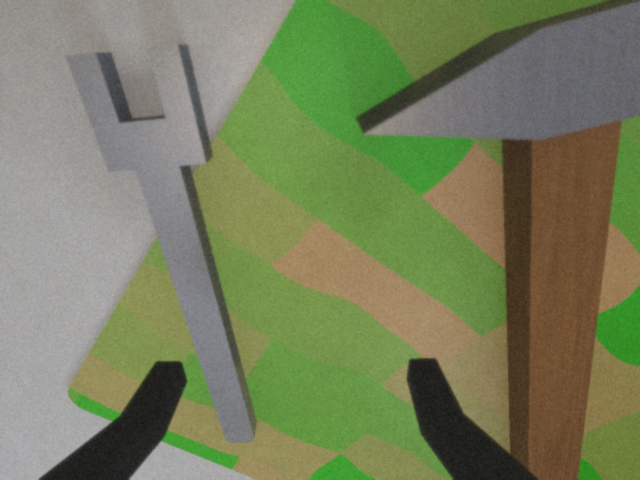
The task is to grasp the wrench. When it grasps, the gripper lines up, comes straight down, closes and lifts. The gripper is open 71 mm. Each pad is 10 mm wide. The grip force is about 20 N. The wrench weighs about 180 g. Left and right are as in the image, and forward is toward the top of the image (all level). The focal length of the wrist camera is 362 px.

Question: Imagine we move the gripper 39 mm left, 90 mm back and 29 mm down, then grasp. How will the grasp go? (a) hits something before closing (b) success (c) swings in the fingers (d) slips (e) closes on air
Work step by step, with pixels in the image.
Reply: Open fingertips: (158, 452) and (298, 451)
Their height above the table: 6 mm
Way in: clear.
Between the pads: nothing. They close 6 mm to the side of it.
Answer: e

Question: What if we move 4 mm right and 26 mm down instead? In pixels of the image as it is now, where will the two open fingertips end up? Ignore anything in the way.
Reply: (218, 318) and (403, 316)

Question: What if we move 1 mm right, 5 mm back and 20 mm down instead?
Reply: (207, 339) and (396, 337)

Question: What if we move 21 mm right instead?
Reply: (251, 372) and (474, 370)

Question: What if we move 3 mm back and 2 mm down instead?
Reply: (189, 374) and (405, 371)
